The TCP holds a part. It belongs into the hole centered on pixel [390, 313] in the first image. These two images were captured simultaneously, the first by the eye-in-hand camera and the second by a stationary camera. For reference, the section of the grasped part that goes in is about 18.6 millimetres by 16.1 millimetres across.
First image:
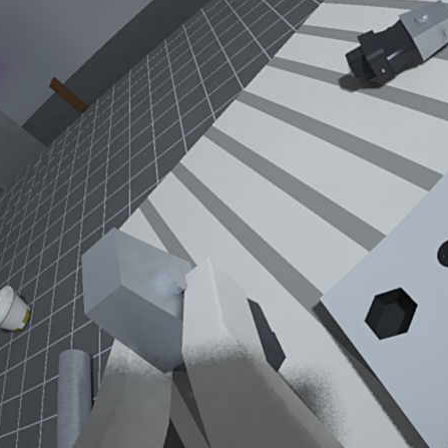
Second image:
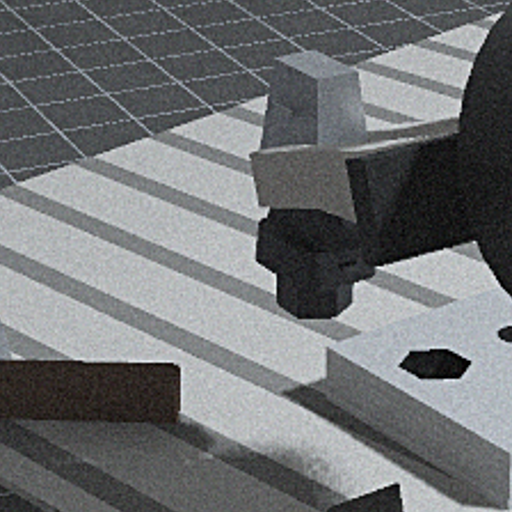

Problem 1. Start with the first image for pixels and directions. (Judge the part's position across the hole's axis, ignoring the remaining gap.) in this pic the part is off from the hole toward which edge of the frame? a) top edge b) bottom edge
b
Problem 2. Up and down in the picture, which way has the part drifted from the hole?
Down
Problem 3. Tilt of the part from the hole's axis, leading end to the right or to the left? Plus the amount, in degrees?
0 degrees
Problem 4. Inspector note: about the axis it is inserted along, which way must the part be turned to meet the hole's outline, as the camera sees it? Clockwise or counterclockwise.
counterclockwise
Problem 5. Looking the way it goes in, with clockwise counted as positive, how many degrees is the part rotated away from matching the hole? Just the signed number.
+4
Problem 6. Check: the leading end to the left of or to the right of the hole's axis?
Left
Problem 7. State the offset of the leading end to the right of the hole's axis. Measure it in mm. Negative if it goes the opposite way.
-34.9
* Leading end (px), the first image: (260, 360)
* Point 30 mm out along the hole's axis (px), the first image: (355, 277)
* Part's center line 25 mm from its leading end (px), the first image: (207, 332)
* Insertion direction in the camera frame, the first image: [0.64, 0.60, 0.49]
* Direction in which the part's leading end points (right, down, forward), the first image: [0.64, 0.60, 0.49]
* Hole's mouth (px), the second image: (435, 364)
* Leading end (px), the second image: (314, 304)
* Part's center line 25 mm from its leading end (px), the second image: (315, 209)
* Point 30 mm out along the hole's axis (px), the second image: (437, 255)
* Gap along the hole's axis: 26.4 mm
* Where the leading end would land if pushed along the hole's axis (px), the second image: (315, 402)
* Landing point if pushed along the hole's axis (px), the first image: (302, 380)
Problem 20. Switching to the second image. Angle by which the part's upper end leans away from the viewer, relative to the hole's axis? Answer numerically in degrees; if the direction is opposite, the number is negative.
0
